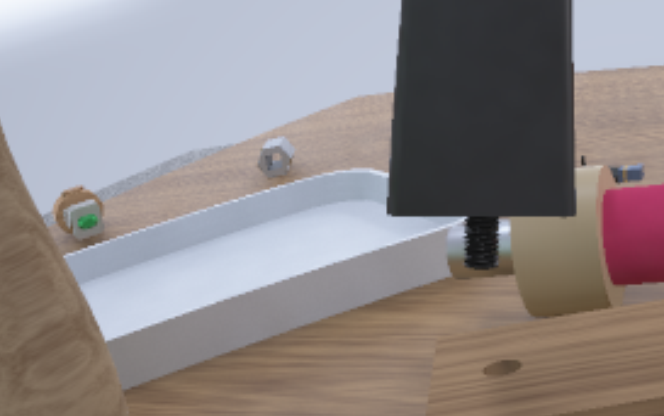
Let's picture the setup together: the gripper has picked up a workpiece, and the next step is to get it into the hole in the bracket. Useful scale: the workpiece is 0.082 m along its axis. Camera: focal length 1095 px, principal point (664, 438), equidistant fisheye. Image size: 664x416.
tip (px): (481, 266)
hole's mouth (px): (502, 367)
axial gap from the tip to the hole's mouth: 0.019 m
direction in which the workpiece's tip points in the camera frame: [-0.05, 0.93, 0.37]
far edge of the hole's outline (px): (501, 360)
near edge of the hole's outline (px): (503, 375)
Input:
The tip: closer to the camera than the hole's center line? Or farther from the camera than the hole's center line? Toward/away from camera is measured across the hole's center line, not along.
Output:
closer
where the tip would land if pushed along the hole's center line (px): (501, 372)
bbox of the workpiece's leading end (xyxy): [464, 262, 498, 269]
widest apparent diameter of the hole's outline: 40 px
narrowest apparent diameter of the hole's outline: 15 px
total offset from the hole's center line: 0.002 m
